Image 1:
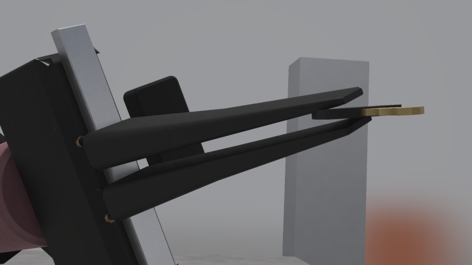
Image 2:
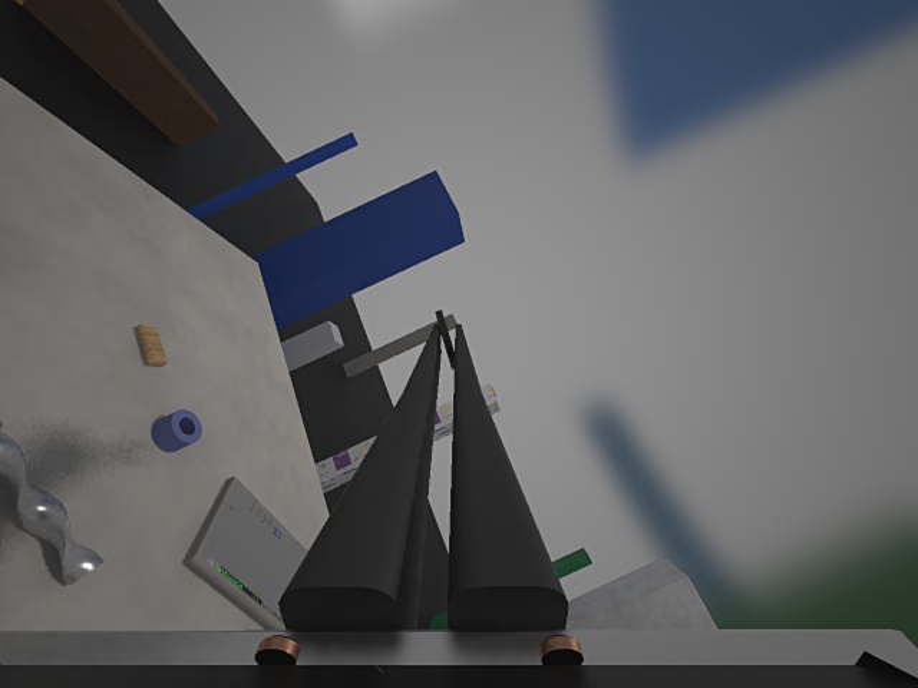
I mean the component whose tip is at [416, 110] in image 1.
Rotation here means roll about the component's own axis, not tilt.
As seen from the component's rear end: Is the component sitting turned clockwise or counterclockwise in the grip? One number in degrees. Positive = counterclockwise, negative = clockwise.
16
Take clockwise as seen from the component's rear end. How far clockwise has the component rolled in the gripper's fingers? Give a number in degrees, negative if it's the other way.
-16
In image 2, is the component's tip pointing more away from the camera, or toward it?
away
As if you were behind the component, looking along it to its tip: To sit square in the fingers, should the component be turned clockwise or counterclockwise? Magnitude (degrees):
clockwise, 16°
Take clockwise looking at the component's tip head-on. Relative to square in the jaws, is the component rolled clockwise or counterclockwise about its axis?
clockwise
